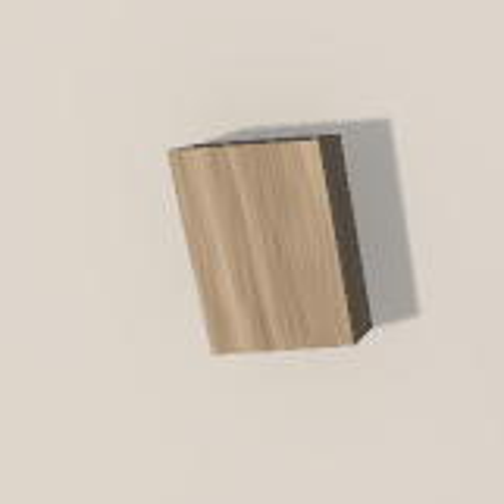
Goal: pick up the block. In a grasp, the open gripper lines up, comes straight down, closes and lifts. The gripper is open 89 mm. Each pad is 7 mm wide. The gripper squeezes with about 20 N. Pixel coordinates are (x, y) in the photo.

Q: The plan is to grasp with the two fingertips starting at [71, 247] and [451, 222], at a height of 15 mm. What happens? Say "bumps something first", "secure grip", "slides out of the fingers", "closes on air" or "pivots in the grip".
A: secure grip
